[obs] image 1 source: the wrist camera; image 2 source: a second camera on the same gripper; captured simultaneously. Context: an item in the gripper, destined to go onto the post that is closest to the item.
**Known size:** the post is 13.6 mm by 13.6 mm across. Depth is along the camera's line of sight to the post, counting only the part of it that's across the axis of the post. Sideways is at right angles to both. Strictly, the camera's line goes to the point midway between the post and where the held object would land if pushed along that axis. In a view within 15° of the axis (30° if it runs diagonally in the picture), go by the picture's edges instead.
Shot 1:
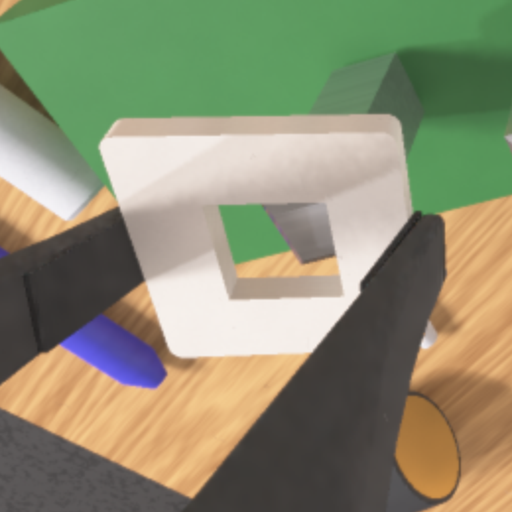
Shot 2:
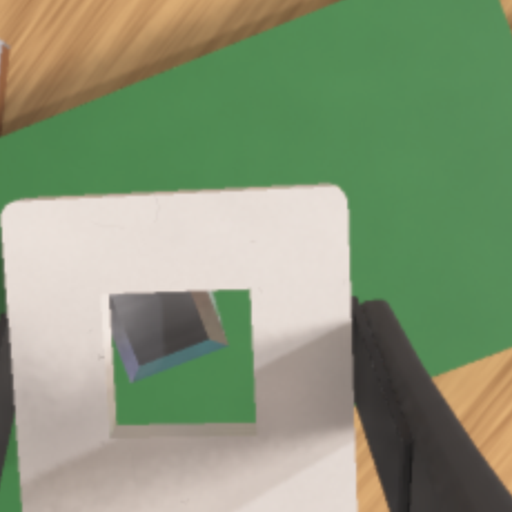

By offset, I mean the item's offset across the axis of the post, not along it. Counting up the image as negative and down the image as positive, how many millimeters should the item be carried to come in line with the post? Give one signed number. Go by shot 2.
-4 mm
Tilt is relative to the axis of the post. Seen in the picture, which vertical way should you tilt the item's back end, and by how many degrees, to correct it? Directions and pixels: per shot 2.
Up, 2.1°
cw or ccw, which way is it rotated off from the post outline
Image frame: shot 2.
cw
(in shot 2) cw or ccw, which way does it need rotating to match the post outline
ccw
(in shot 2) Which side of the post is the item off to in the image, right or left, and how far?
Right, 3 mm
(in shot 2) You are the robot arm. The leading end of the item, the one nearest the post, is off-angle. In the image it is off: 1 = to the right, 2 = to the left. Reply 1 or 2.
1
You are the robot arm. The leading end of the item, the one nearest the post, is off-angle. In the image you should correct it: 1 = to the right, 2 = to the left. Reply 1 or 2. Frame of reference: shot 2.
2
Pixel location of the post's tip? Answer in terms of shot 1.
(314, 231)
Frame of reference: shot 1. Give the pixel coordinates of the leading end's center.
(283, 231)
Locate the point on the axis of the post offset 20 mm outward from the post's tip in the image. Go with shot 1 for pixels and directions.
(276, 313)
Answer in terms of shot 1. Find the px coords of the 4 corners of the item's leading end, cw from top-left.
(110, 117), (399, 112), (428, 325), (182, 334)
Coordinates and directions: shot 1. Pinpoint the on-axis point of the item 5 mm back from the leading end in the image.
(277, 250)
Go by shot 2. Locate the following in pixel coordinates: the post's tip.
(160, 318)
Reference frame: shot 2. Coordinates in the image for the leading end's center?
(183, 354)
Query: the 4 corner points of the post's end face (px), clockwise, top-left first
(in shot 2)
(111, 297), (181, 269), (209, 339), (139, 366)
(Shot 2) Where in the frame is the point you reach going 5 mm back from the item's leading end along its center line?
(179, 363)
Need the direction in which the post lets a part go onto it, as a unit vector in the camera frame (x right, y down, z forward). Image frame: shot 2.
[0.03, -0.10, 0.99]
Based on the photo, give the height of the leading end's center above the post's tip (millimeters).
5 mm
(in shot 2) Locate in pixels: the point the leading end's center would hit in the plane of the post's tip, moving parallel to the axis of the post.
(182, 347)
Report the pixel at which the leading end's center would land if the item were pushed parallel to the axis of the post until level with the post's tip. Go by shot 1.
(293, 212)
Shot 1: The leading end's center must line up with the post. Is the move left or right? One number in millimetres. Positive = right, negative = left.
+4
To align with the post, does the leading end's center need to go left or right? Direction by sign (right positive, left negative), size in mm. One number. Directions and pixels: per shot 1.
+4
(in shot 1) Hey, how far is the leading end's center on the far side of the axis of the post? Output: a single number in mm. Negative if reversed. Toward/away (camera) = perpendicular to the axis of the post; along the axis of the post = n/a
-2
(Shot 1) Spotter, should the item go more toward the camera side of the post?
No
